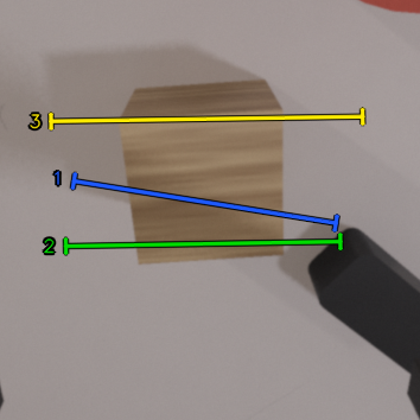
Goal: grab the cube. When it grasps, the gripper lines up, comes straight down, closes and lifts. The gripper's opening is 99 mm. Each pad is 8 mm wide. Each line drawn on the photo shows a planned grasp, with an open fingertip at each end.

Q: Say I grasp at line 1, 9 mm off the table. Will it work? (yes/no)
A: yes
